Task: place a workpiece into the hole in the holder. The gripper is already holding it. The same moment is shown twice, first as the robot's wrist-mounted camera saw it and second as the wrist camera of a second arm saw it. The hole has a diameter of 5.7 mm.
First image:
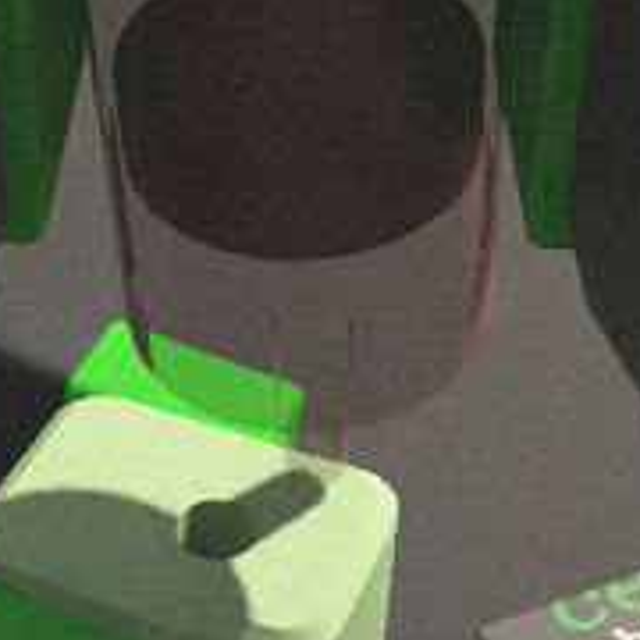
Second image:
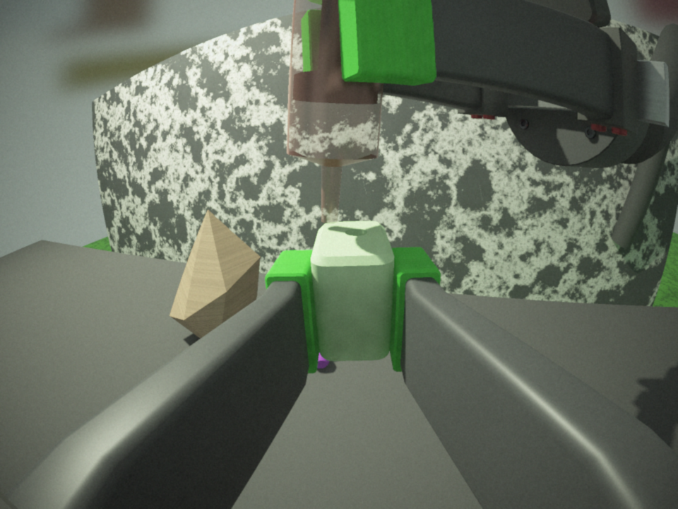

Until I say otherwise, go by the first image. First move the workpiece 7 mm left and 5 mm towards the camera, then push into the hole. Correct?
Not yet. Swing the workpiece's back end 3 degrees right and 5 degrees away from the camera, pivoting on its tip. Then make that move, and push it straight in.
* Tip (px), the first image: (315, 463)
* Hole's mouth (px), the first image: (218, 529)
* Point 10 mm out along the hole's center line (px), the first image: (216, 433)
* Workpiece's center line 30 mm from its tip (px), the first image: (303, 148)
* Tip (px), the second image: (329, 221)
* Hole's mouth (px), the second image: (356, 232)
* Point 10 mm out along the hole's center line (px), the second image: (355, 193)
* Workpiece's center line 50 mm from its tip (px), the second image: (339, 28)
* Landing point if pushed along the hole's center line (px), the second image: (329, 227)
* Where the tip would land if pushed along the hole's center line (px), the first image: (315, 479)

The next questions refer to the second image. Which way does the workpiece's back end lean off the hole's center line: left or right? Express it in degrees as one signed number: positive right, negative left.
5

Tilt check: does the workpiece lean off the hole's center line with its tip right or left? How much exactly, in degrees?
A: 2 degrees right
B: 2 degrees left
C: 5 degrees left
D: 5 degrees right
C
